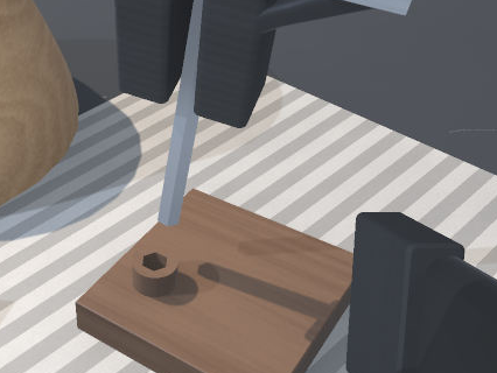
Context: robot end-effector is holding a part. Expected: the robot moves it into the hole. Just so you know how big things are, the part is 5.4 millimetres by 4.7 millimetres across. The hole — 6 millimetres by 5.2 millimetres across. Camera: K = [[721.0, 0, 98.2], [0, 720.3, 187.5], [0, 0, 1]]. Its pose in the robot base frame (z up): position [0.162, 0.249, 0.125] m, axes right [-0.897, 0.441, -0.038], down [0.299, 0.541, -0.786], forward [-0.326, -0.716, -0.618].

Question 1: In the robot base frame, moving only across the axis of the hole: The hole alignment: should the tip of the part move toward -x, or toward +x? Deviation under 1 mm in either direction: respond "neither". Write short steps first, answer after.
Move to the right ≈ -2.8 mm, along [-0.86, 0.51, 0.00]
Move further from the camera ≈ -8.1 mm, along [-0.51, -0.86, 0.00]
x: -2.8 × -0.86 + -8.1 × -0.51 = 6.5 mm
Answer: +x

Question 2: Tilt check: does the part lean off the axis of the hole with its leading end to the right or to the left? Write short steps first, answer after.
Leading end at [168, 219]
30 mm back along its center line: [188, 109]
If it were straight, that would be at [171, 104]
The difference has a component of 16.3 px to the right
At about 5.12 px/mm, that's 16.3 / 5.12 = 3.2 mm
Its tail end leans asin(3.2 / 30) = 6° that way, so its leading end points to the left
Answer: left

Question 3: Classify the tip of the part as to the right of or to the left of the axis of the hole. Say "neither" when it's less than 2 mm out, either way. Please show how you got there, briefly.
Leading end at [168, 219], hole at [154, 261]
Gap along the axis ≈ 5.3 mm
Pushed straight in, it lands at [167, 237]
Its miss has a component of 12.6 px to the right
Scale that way ≈ 4.5 px/mm
Offset = 12.6 / 4.5 = 2.8 mm
Answer: right

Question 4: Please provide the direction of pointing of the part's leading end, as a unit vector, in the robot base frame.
[0.06, -0.10, -0.99]

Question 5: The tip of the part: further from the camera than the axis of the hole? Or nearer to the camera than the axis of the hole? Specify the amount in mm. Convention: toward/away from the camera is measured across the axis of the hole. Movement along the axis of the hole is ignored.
further, 8.1 mm

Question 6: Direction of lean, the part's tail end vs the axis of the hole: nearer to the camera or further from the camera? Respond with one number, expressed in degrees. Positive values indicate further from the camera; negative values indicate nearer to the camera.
-3
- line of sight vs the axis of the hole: 46°
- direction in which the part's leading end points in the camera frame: [-0.06, 0.75, 0.66]
